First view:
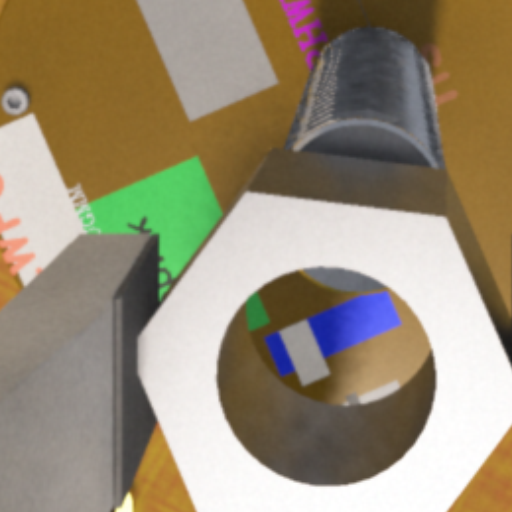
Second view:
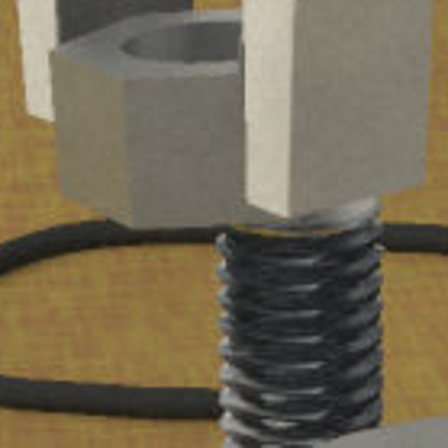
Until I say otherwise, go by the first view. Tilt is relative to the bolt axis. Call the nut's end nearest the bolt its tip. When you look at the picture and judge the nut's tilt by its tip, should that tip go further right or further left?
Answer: The tip should go further left.
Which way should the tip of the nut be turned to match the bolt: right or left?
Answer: Left
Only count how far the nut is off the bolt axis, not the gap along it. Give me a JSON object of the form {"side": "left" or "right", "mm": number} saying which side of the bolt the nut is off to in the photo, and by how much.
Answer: {"side": "left", "mm": 0.8}
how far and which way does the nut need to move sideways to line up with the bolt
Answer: 0.8 mm right
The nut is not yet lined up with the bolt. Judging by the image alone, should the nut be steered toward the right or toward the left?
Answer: Toward the right
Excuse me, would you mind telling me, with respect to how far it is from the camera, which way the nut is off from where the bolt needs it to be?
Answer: Too far from the camera
